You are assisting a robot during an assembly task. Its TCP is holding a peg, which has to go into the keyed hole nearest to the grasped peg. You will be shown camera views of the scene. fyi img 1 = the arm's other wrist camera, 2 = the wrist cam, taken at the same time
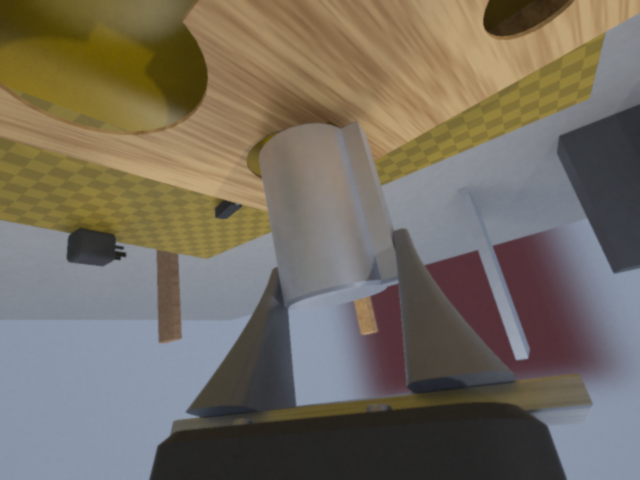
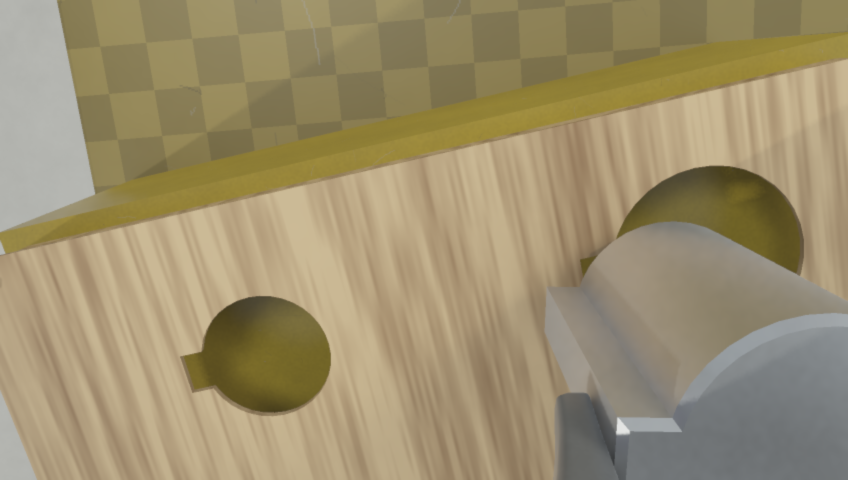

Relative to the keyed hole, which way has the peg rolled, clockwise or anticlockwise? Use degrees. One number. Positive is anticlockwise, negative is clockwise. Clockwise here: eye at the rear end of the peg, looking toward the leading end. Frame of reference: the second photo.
-14

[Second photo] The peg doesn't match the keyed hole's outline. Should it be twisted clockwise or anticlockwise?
anticlockwise

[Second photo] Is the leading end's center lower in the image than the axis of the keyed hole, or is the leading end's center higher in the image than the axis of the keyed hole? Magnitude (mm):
lower, 8.7 mm

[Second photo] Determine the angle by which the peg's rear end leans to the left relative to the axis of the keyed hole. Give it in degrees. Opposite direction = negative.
1

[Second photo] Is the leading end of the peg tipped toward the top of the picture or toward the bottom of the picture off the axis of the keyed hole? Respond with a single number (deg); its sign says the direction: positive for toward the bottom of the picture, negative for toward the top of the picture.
2

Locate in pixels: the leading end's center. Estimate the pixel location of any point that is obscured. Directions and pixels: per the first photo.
(304, 151)

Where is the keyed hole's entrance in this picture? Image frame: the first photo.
(292, 158)

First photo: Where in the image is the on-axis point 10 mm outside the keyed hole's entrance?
(296, 178)

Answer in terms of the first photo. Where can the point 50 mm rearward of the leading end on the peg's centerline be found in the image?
(331, 271)

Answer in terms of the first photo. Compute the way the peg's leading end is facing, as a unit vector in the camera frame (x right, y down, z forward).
[-0.20, -0.93, 0.31]

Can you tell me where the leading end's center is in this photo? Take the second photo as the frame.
(664, 309)

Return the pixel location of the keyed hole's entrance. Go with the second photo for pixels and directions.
(707, 260)

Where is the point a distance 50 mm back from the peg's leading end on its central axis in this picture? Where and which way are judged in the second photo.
(781, 424)

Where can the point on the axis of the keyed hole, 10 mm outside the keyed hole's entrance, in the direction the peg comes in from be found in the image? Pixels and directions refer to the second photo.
(727, 274)

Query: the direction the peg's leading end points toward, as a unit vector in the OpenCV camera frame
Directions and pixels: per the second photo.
[0.02, -0.21, 0.98]

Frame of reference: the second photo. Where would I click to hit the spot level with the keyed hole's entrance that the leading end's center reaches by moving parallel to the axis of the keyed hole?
(656, 300)

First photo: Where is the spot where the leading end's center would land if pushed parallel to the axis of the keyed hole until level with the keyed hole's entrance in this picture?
(302, 140)
